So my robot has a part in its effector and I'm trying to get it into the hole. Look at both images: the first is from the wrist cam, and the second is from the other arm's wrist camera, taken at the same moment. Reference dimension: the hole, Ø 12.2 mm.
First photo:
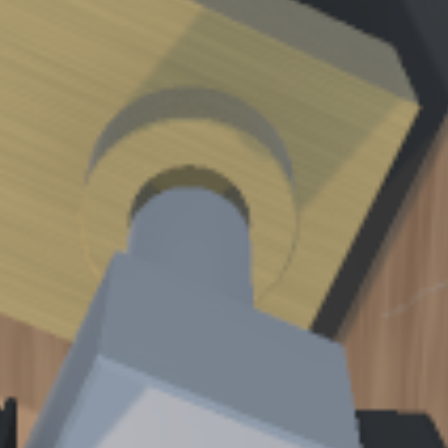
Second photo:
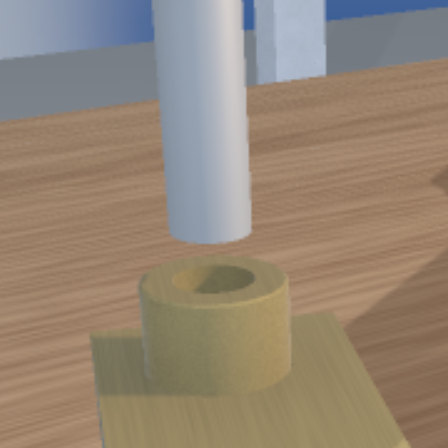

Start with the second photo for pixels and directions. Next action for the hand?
It's lined up and straight, so push it straight in.
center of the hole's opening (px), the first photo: (189,223)
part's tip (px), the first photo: (189,245)
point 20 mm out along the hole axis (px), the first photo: (188,287)
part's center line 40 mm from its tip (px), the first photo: (180,398)
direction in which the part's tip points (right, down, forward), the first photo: [-0.15, -0.32, 0.94]
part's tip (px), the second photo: (210,230)
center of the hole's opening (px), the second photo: (213,278)
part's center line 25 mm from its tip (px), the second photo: (200,51)
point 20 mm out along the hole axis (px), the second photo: (205,142)
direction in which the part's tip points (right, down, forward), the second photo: [-0.01, 0.87, 0.49]
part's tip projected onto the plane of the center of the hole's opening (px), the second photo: (213,278)
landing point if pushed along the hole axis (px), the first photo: (189,223)
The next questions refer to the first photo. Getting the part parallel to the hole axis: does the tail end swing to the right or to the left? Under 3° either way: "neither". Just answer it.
neither
